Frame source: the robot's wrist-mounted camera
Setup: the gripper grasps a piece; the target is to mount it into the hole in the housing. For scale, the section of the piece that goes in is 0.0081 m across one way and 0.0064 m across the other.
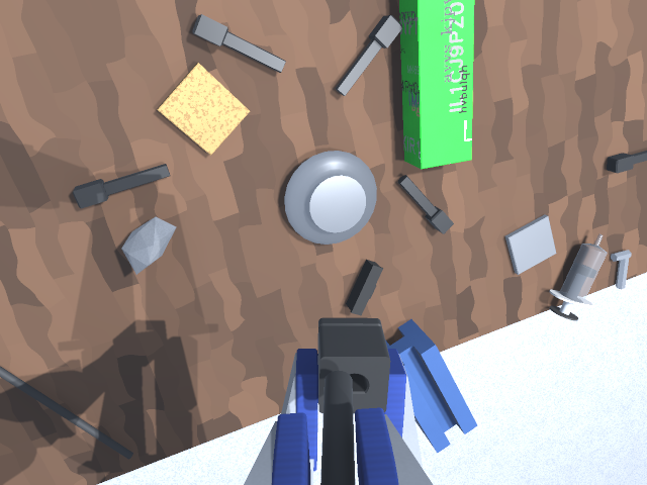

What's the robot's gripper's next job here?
Tilt the piece's back end 4° right and 6° towards the camera, pivoting on its tip. Move the piece 4.4 mm right and 6.1 mm away from the camera. Then guide it straight in.
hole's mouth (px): [354, 385]
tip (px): [338, 380]
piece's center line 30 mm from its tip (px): [338, 468]
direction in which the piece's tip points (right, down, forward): [0.03, -0.48, 0.87]
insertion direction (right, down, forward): [-0.03, -0.38, 0.92]
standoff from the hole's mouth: 4.7 mm
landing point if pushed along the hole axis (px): [337, 370]
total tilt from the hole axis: 7°
